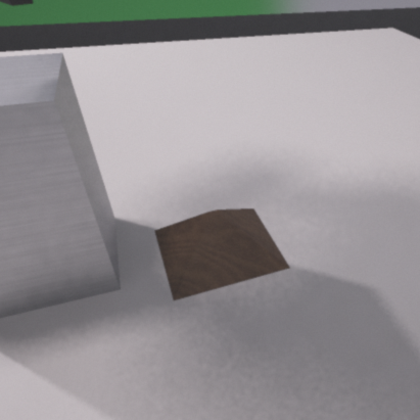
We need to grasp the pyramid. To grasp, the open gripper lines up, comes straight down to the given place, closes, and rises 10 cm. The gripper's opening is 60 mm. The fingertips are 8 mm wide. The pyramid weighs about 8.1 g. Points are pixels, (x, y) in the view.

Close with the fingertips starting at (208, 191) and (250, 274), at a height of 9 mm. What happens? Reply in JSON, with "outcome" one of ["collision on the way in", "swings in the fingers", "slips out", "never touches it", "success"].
{"outcome": "slips out"}
